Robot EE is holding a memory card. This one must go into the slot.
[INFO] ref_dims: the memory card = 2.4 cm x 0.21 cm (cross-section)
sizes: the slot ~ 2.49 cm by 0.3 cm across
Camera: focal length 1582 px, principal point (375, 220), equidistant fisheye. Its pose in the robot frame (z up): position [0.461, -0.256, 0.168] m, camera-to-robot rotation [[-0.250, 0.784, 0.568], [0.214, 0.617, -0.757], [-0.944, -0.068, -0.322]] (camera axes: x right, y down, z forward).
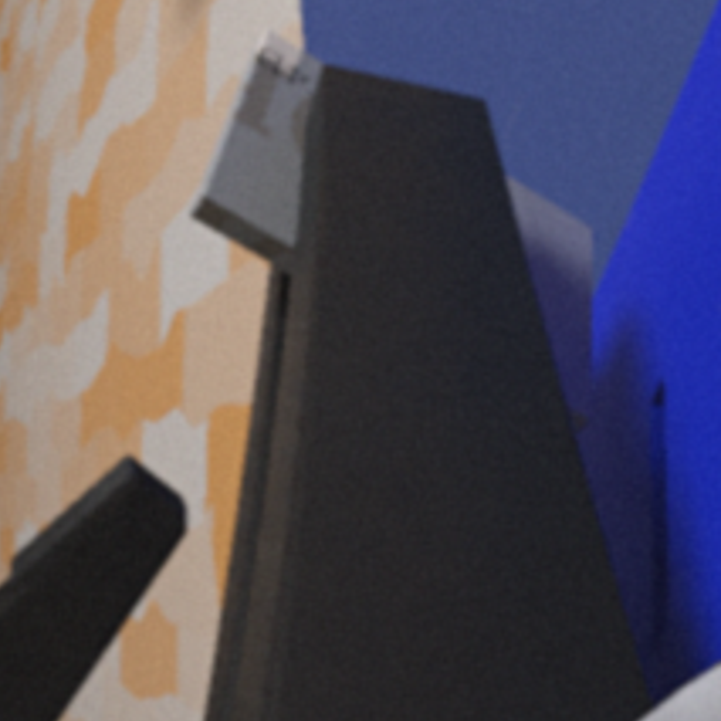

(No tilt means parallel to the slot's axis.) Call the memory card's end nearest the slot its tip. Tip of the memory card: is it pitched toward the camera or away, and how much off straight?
Away, 12°
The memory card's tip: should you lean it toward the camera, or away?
toward
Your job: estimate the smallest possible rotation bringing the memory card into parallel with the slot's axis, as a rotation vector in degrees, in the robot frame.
[0, 17, 6]
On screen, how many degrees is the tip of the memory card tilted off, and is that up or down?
13°, down
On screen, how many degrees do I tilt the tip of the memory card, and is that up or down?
13°, up
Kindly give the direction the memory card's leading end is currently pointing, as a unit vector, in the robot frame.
[0.30, 0.32, -0.90]
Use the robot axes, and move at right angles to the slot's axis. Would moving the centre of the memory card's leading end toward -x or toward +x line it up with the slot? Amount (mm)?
0.1 mm -x
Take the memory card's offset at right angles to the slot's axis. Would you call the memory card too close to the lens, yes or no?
No
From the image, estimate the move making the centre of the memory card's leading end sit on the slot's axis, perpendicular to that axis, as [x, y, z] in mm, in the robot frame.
[-0.1, 16.7, 6.1]
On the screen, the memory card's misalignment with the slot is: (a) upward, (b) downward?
(a) upward
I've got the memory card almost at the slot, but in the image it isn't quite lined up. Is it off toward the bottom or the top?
top
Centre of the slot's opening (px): (659, 504)
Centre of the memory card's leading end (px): (585, 326)
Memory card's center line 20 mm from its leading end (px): (368, 196)
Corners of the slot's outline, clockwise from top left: (663, 374), (669, 624), (651, 653), (649, 403)
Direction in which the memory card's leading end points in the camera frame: [0.84, 0.50, 0.22]
